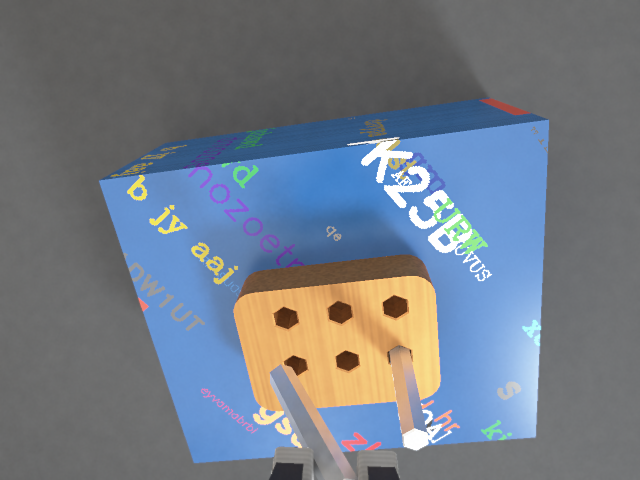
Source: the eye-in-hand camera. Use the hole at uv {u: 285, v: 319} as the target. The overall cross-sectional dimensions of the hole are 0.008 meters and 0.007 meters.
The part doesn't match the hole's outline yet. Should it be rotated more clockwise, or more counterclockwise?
It should be rotated more counterclockwise.

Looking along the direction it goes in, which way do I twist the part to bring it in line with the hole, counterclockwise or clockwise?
Twist it 9° counterclockwise.

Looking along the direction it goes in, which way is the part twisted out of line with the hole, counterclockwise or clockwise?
It's twisted 9° clockwise out of line.

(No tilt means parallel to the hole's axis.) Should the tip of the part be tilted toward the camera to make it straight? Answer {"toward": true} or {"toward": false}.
{"toward": true}

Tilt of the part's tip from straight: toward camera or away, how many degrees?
Away, 8°

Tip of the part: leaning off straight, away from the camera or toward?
Away

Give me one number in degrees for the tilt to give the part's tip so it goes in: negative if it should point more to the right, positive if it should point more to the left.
-23°

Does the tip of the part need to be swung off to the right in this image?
Yes.

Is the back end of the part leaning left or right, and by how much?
Right, 23°

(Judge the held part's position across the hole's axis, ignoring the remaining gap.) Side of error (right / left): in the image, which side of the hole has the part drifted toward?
Right

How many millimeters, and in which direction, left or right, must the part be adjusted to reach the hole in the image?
1.6 mm, left

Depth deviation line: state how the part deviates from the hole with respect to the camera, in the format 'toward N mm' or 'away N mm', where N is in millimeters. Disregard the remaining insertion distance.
away 6.1 mm
